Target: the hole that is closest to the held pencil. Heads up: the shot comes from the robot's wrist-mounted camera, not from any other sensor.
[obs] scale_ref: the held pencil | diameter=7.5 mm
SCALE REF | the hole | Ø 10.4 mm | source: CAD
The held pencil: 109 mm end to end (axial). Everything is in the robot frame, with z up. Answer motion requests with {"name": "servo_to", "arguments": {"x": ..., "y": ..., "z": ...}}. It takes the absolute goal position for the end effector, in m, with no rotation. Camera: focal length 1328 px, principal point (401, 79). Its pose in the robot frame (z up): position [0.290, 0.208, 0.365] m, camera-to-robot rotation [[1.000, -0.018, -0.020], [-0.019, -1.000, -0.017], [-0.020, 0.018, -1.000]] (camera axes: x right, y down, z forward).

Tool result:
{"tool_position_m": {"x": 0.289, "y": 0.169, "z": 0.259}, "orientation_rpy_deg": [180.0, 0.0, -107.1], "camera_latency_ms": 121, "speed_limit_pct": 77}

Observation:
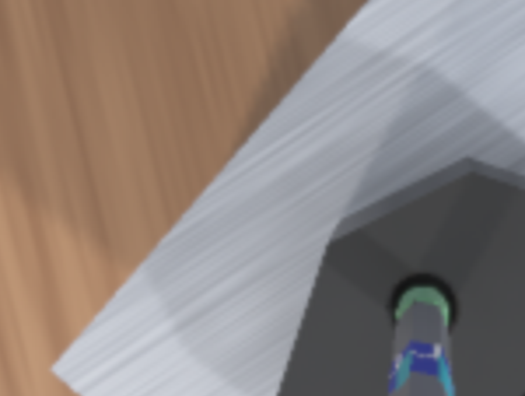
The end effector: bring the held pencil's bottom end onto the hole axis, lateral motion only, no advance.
{"name": "servo_to", "arguments": {"x": 0.289, "y": 0.169, "z": 0.259}}
